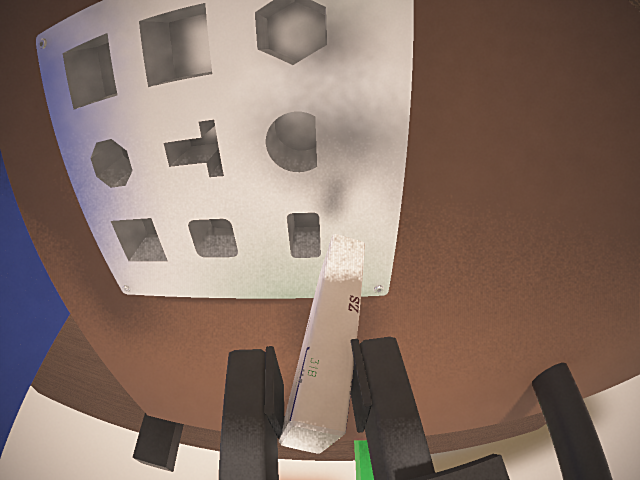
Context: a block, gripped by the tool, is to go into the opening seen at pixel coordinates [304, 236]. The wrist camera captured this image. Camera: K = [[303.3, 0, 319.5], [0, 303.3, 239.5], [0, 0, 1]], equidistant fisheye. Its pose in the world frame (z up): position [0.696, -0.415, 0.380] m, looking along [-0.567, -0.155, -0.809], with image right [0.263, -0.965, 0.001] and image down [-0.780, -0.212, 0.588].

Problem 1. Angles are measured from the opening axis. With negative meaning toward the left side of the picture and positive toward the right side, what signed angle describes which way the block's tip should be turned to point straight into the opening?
-9.3°
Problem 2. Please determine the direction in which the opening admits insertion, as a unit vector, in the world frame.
[0.00, 0.00, -1.00]
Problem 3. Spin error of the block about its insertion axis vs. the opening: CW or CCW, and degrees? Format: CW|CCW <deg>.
CW 15.1
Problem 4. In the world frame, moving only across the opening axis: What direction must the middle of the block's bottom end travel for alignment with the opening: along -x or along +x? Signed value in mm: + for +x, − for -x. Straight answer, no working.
-9.8
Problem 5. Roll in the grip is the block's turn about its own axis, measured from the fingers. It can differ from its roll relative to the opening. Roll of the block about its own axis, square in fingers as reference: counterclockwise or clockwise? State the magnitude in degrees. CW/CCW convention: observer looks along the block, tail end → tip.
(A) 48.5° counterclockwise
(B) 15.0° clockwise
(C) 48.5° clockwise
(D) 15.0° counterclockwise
B
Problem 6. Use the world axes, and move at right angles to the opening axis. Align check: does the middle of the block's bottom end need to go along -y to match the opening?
no
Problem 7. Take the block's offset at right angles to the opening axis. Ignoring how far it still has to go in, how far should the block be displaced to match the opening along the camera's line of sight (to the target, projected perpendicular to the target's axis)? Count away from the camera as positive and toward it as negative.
+6.1 mm
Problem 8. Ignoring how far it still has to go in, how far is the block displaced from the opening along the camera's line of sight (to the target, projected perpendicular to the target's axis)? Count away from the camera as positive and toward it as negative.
-6.1 mm
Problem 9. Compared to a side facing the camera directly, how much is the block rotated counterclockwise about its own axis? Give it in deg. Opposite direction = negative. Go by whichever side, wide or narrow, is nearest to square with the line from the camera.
-8.5
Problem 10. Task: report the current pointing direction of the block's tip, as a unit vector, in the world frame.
[0.05, -0.15, -0.99]
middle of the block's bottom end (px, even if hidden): (341, 259)
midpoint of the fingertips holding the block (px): (314, 362)
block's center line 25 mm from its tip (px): (332, 312)
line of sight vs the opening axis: 35.5°
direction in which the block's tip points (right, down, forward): [0.16, -0.59, 0.79]
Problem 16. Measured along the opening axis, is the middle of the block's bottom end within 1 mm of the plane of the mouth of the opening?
no
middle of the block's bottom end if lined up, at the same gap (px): (301, 272)
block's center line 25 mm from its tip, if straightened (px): (345, 312)
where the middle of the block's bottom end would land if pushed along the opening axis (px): (338, 224)
